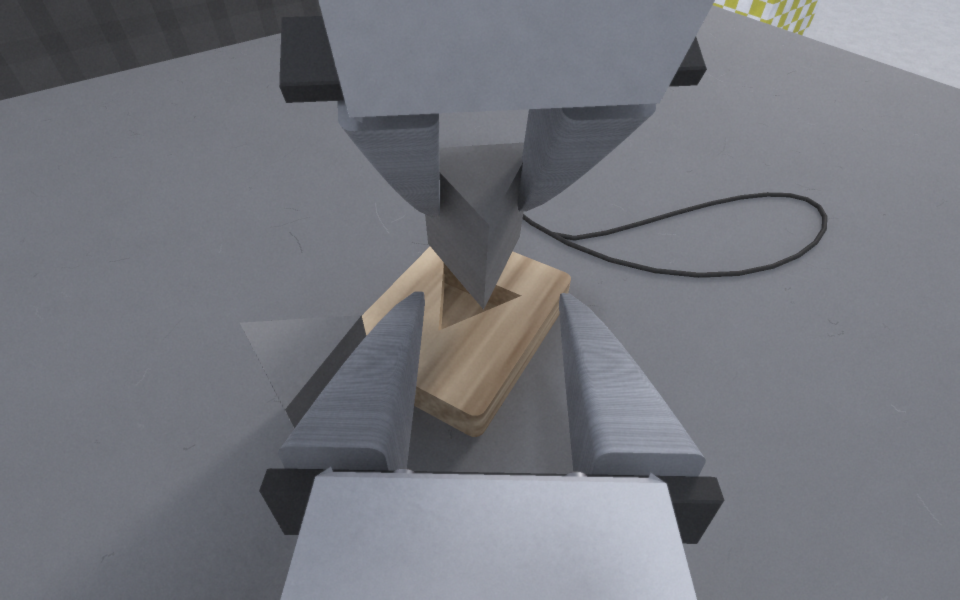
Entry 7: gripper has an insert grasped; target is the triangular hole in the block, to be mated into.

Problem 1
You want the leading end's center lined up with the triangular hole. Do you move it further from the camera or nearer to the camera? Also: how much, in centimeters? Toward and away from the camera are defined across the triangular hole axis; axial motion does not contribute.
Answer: nearer, 0.03 cm

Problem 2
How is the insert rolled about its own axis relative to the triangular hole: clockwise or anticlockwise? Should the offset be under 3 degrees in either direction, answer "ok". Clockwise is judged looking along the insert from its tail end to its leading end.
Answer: anticlockwise

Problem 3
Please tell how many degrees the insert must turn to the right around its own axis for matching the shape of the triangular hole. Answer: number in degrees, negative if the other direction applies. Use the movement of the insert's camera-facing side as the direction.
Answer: -37

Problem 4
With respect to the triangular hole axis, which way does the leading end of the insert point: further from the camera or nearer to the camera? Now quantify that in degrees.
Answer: further, 12 degrees

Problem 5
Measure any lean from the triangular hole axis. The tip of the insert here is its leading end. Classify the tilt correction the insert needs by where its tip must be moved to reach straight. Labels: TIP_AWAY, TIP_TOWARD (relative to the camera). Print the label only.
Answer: TIP_TOWARD

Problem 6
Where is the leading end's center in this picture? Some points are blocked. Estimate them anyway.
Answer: (477, 262)

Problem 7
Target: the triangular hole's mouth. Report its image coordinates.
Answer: (468, 295)

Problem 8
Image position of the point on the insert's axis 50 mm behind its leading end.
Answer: (480, 176)

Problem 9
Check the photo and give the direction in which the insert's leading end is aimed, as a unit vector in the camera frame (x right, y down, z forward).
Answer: [-0.02, 0.50, 0.86]

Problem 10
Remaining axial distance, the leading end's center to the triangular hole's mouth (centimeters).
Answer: 1.95 cm

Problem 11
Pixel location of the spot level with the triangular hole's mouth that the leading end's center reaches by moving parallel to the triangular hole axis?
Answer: (476, 294)

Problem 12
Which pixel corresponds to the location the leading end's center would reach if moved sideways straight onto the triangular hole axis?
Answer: (467, 262)
